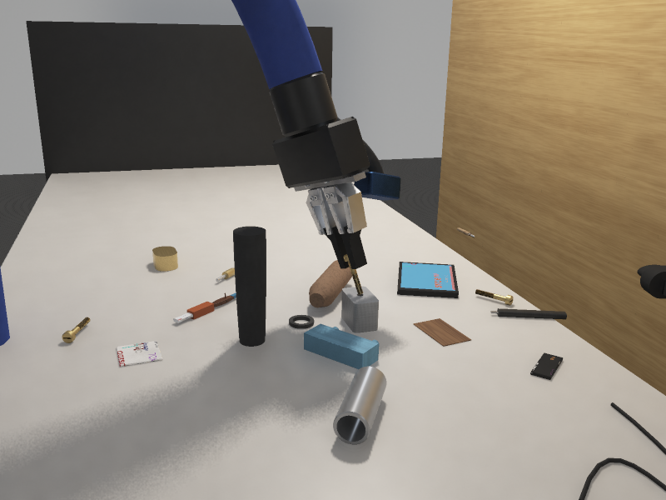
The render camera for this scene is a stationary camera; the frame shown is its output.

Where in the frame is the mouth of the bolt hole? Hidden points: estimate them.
(360, 294)
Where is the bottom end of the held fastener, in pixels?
(360, 293)
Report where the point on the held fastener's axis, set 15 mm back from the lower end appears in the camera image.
(356, 280)
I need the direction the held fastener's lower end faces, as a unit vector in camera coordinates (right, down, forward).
[0.30, 0.94, 0.19]
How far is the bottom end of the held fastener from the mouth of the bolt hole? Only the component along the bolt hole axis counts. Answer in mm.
2.6 mm
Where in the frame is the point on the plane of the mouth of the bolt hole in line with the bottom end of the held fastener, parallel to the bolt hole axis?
(360, 296)
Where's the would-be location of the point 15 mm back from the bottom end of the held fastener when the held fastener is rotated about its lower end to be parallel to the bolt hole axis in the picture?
(361, 279)
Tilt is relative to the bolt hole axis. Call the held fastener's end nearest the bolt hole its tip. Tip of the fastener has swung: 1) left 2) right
2
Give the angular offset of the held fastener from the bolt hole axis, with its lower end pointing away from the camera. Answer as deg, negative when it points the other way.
-6
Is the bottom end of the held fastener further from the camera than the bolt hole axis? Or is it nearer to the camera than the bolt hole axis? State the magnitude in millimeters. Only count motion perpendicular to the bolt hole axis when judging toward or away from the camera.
Hard to tell from this view: probably between 7.0 mm nearer and 5.0 mm further. A closer look or another angle would help.
